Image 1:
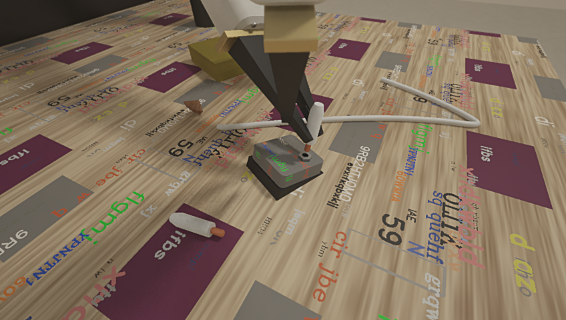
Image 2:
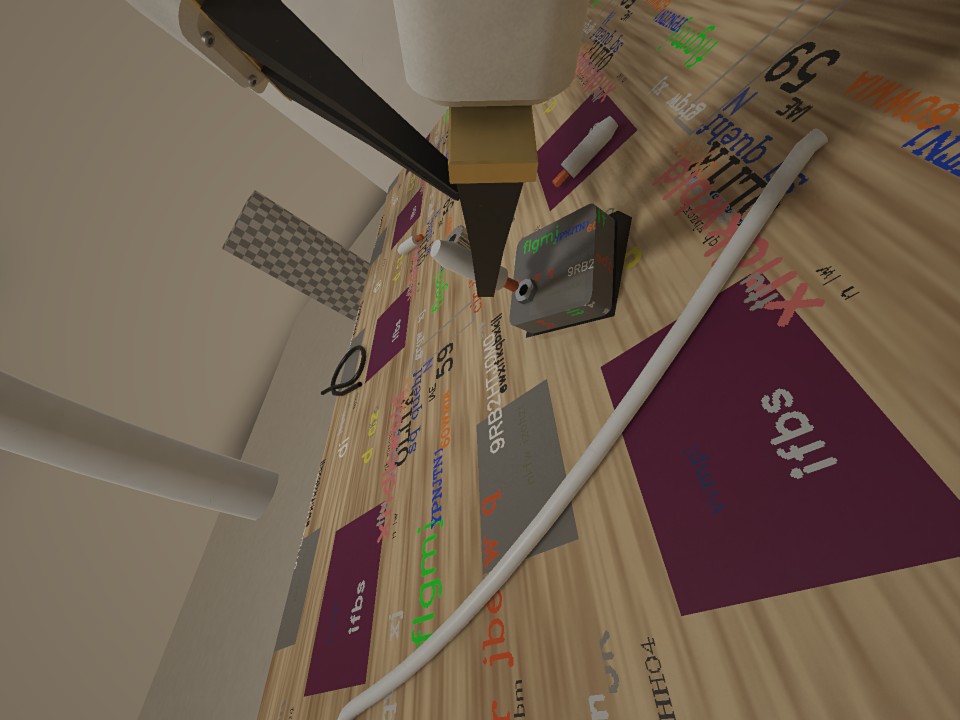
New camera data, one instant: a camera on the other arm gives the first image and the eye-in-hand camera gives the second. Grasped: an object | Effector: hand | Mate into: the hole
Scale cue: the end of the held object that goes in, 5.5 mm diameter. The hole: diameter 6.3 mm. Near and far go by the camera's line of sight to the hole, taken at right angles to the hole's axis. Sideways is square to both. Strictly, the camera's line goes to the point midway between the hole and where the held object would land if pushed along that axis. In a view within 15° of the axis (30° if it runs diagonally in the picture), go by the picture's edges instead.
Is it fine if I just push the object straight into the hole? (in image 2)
Yes. It's lined up and straight, so guide it straight in.
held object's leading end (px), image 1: (306, 150)
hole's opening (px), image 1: (305, 155)
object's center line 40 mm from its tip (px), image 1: (316, 112)
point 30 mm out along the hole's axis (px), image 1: (312, 128)
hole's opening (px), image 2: (523, 289)
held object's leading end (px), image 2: (516, 287)
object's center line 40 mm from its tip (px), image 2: (450, 255)
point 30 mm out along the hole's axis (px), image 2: (477, 267)
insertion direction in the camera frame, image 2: [0.78, 0.25, 0.58]
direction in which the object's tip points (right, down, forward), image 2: [0.78, 0.25, 0.58]
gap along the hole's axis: 5.1 mm
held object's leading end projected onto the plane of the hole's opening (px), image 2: (523, 290)
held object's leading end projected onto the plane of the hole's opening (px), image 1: (305, 155)
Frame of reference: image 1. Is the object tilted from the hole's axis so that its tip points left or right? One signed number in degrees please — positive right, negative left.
0
